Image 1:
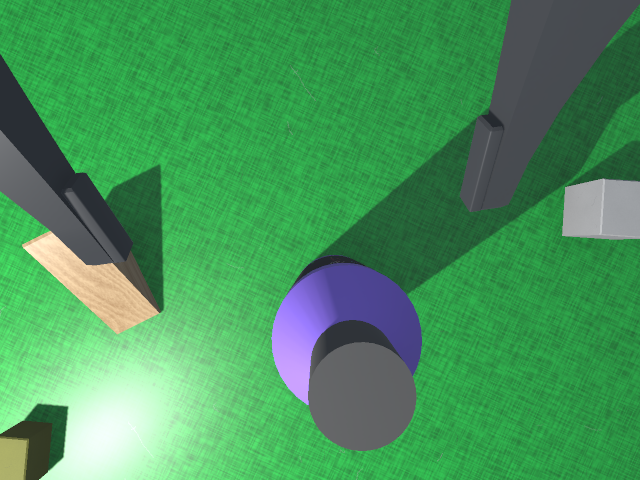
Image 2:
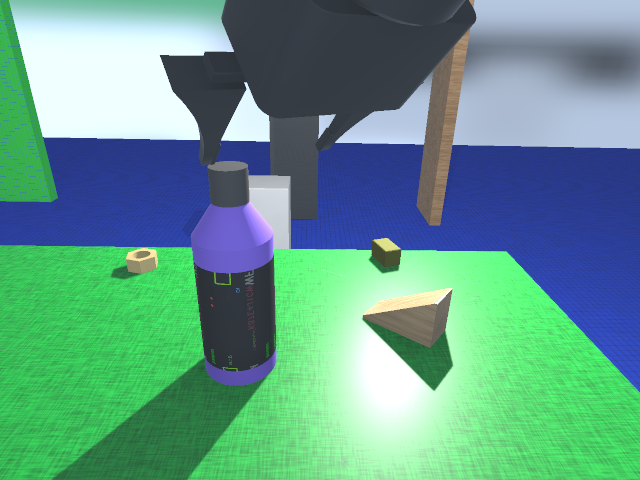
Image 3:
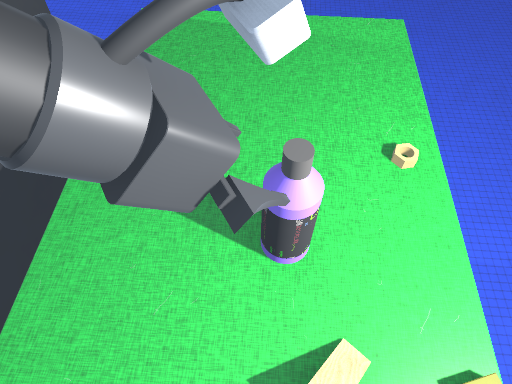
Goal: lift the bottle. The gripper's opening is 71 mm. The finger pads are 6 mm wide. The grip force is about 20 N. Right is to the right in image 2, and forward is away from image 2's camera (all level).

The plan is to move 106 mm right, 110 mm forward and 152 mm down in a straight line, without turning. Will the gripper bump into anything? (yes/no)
no
